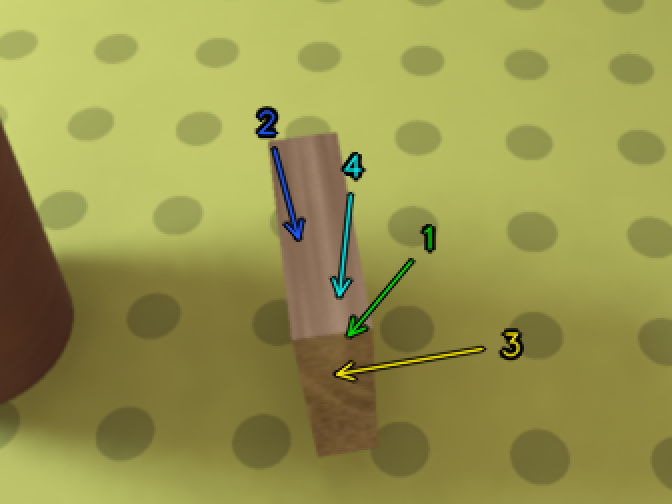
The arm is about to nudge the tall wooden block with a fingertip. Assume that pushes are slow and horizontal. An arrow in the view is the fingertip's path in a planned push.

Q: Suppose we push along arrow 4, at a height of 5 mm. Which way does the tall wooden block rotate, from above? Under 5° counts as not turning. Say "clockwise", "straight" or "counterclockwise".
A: straight
